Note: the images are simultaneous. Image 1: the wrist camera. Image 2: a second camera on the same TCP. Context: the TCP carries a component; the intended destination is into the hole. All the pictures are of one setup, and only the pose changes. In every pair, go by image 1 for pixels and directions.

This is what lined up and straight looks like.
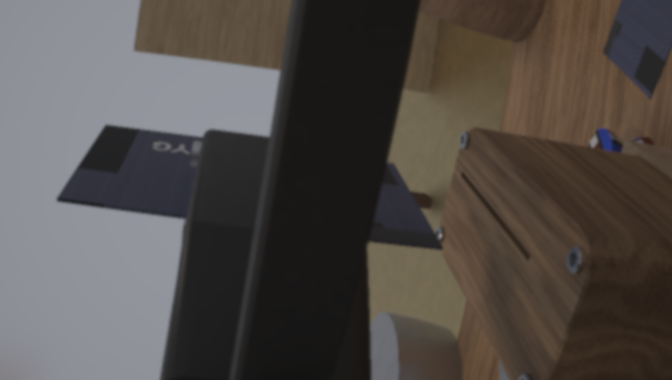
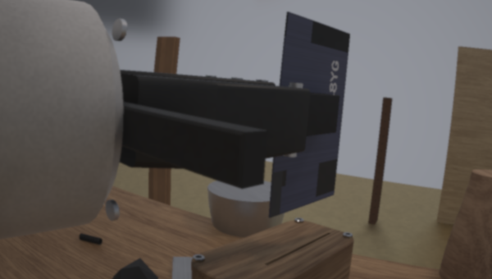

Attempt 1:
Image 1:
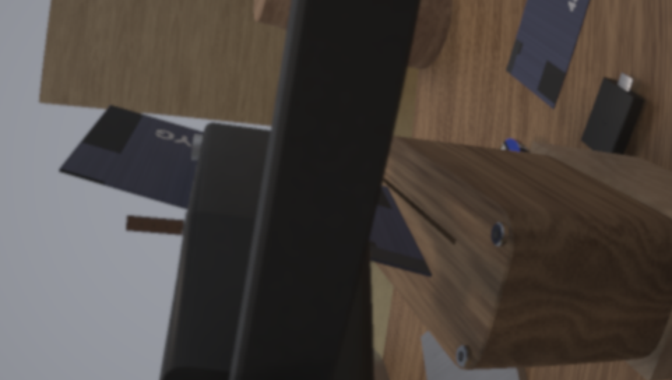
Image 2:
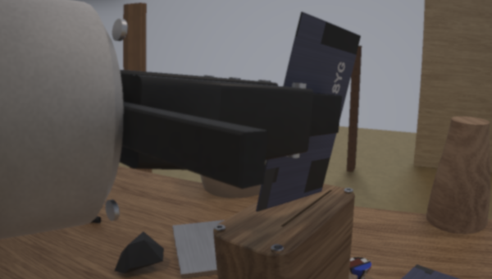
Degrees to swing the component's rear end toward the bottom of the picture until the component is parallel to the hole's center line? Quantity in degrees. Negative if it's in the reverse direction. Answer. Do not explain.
11

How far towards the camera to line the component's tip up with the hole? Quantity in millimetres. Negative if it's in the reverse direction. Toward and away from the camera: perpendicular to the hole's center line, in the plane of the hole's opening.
-17.9

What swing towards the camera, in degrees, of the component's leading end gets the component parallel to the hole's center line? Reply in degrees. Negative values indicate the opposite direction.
-5

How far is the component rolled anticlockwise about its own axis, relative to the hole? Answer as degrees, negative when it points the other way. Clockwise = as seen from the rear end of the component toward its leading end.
-5

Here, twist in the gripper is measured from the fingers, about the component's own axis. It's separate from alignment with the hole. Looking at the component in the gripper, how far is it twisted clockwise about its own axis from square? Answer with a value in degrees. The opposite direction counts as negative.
-1
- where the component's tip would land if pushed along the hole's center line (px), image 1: (442, 228)
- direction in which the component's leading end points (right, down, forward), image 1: [0.96, 0.28, 0.09]
